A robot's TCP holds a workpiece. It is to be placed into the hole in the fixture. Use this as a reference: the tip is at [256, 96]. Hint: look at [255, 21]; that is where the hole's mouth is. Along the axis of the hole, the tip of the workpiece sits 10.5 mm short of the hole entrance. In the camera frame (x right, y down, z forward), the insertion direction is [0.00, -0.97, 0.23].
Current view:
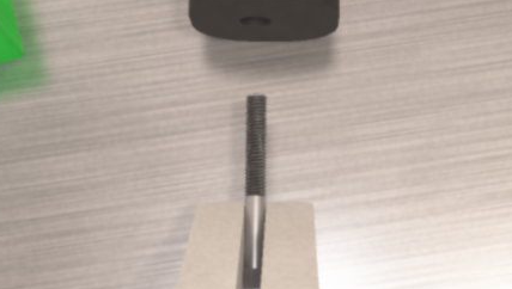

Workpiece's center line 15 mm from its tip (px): [255, 205]
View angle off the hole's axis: 73°
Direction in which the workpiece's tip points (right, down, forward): [-0.01, -0.97, 0.23]
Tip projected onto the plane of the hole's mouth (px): [257, 22]
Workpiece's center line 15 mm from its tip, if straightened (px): [255, 205]
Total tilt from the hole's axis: 0°
